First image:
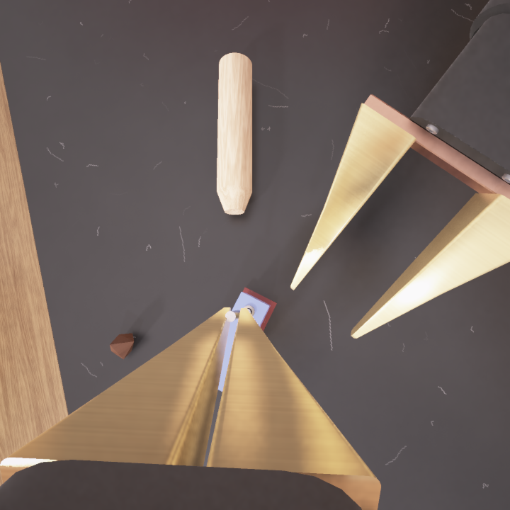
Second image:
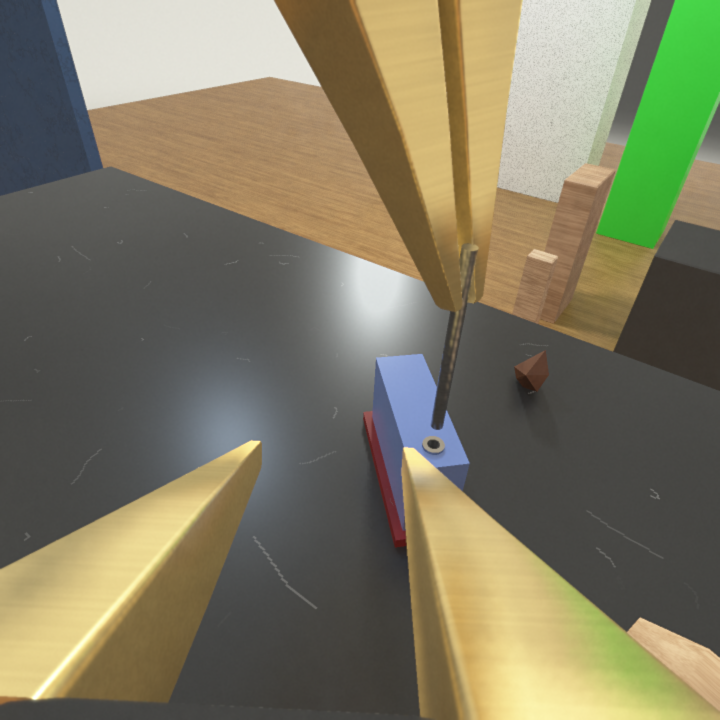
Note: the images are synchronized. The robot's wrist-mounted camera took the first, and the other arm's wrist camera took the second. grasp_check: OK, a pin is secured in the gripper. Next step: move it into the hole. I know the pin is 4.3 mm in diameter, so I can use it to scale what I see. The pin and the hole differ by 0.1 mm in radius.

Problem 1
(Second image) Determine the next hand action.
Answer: It's lined up and straight, so slide it straight in.
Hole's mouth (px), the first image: (248,311)
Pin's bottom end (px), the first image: (247,312)
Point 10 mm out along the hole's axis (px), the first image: (246,312)
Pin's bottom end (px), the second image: (436,425)
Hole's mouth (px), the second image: (433,444)
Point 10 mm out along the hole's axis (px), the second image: (437,423)
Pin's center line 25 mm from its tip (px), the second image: (447,368)
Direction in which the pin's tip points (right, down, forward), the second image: [-0.04, 0.78, 0.62]
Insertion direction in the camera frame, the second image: [-0.04, 0.78, 0.62]
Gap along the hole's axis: 9.3 mm
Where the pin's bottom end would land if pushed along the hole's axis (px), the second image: (433,444)
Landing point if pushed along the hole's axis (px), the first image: (248,311)
